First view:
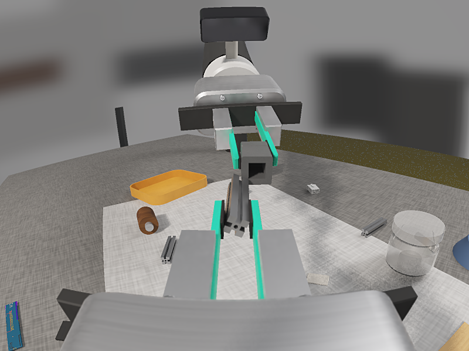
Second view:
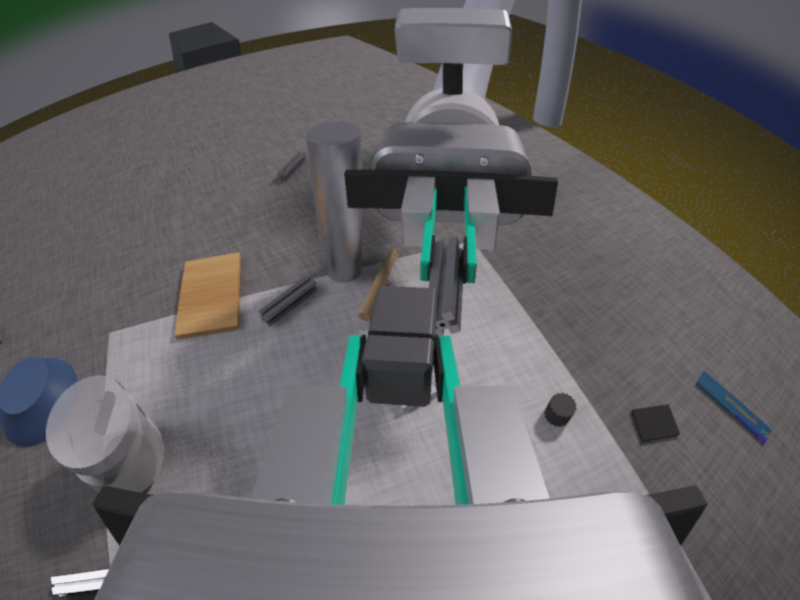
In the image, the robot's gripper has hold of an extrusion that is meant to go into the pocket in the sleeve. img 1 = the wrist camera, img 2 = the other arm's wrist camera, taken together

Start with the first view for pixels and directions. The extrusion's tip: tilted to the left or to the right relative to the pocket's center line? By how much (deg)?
right, 2°

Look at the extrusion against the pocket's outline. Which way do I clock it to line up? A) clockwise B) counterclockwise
B

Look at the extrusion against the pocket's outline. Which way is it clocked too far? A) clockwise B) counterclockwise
A

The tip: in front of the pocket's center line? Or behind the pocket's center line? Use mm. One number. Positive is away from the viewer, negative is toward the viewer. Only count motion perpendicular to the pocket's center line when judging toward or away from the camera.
+6.3

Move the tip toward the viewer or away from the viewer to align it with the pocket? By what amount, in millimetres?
toward, 6.3 mm

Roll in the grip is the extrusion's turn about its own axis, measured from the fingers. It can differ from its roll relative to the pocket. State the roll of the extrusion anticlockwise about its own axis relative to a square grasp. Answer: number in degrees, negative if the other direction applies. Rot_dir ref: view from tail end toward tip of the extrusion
-22

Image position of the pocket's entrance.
(257, 170)

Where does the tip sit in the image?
(238, 182)

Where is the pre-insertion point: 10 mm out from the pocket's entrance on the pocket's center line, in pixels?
(258, 177)

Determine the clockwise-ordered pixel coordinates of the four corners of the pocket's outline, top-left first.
(248, 163), (265, 162), (265, 178), (248, 178)

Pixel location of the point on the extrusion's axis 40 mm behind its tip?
(236, 217)

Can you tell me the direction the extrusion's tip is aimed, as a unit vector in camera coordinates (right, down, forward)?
[0.03, -0.40, 0.91]

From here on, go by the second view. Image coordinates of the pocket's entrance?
(407, 309)

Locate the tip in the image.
(442, 324)

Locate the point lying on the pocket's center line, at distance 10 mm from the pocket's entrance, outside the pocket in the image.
(410, 290)

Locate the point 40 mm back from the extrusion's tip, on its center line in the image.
(448, 259)

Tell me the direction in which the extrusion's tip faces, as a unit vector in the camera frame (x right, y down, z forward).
[-0.14, 0.64, -0.75]

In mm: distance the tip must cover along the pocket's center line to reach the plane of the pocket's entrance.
1.2 mm

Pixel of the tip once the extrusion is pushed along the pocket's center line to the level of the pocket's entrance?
(442, 327)

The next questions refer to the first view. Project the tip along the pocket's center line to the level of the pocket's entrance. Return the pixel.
(238, 181)

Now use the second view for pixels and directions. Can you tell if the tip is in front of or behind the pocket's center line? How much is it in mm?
behind, 6.8 mm

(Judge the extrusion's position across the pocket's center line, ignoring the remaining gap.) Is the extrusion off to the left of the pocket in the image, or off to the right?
It's off to the right.

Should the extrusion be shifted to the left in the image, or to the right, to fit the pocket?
It should be shifted to the left.
